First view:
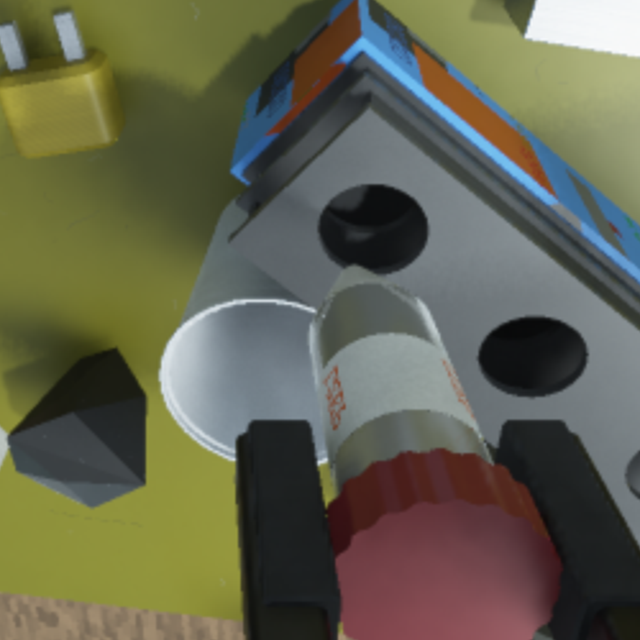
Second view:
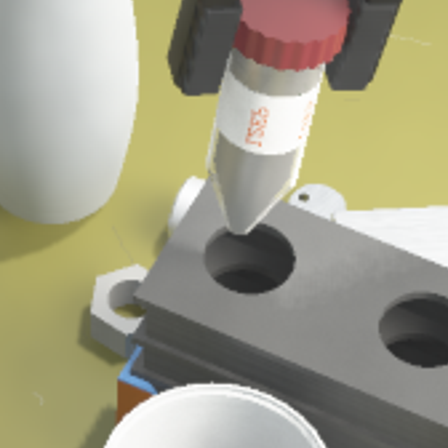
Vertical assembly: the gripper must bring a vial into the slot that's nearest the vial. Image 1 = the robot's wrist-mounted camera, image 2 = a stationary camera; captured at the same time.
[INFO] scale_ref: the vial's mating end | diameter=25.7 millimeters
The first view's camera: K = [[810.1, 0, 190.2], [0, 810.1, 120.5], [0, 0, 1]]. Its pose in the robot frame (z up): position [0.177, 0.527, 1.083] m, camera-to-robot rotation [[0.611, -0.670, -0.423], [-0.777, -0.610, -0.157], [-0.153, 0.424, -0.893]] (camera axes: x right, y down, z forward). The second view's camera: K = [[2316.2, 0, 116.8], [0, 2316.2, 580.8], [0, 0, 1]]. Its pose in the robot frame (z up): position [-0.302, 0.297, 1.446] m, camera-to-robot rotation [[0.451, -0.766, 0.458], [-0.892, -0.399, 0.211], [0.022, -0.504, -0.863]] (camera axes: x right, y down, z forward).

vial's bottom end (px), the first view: (353, 277)
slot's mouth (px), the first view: (372, 231)
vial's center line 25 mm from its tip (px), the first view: (372, 342)
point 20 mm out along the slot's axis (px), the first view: (376, 278)
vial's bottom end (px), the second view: (238, 226)
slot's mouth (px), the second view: (249, 257)
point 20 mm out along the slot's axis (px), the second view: (254, 213)
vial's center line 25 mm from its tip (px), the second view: (253, 162)
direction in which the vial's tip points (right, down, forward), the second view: [-0.12, 0.59, 0.80]
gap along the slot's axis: 17.5 mm
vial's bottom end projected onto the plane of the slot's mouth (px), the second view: (234, 264)
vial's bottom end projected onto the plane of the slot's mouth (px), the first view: (352, 235)
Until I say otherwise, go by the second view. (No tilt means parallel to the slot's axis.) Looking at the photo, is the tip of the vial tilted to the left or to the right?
To the left.
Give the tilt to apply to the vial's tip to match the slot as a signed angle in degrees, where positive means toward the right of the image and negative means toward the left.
+5°
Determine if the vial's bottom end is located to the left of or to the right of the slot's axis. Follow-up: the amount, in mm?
4.1 mm left
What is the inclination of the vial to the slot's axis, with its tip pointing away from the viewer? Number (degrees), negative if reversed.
-7
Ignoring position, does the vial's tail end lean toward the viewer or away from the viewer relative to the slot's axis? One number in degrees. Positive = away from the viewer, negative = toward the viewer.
7
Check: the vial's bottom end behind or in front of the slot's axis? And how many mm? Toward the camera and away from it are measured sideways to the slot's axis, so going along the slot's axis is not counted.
3.3 mm in front
